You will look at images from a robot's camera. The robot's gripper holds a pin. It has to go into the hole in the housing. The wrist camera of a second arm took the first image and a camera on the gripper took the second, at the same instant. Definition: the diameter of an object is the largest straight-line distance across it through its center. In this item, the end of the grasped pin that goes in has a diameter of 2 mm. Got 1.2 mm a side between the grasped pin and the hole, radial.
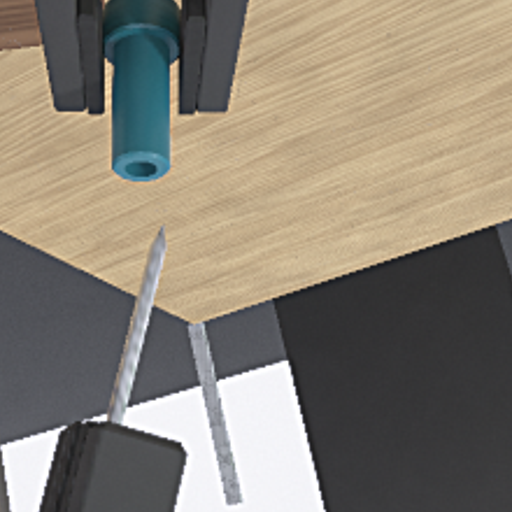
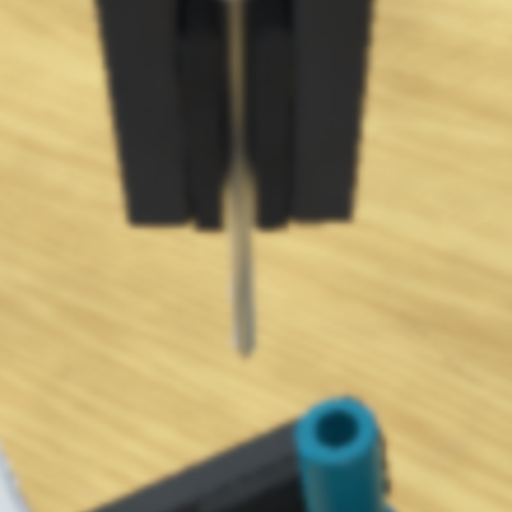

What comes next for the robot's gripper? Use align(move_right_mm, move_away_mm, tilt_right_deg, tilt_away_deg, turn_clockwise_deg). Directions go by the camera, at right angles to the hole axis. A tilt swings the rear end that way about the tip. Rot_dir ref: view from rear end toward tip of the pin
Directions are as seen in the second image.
align(7.3, -1.0, -5, 13, 0)
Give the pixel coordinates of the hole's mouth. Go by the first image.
(140, 169)
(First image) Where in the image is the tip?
(163, 224)
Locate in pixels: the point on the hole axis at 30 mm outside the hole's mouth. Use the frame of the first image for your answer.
(140, 386)
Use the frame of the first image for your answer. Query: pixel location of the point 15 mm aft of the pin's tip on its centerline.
(135, 339)
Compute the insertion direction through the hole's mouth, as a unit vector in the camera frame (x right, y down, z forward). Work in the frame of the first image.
[0.00, -0.98, 0.21]
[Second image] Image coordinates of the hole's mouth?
(336, 429)
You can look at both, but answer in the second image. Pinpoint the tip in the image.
(245, 360)
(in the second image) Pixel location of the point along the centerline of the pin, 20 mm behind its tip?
(241, 233)
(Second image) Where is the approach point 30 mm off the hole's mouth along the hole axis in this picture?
(304, 191)
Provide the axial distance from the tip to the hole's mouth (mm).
11 mm
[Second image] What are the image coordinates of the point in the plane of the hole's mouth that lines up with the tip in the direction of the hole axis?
(260, 435)
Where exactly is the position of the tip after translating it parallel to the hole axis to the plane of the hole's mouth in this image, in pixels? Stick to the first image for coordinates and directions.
(163, 144)
